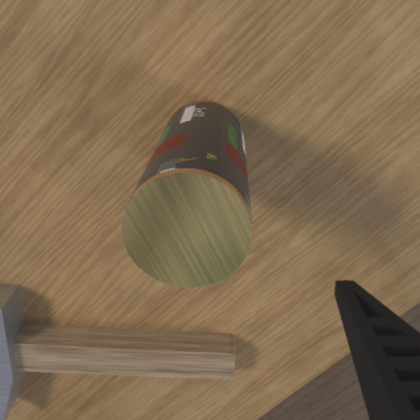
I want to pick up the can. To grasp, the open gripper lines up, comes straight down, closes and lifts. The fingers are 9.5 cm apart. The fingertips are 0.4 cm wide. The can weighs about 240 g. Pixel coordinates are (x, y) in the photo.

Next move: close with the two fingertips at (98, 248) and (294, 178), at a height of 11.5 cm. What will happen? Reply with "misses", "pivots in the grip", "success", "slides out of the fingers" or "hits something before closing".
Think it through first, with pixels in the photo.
Way in: clear.
The fingers overlap it by 1.9 cm from their tips.
Width at the pads: 5.2 cm
Once gripped, the pads press on it head-on.
Weight: about 240 g
Center of mass: (198, 174), 0.1 cm horizontally from the middle of where it's gripped
The pads can hold that.
Answer: success
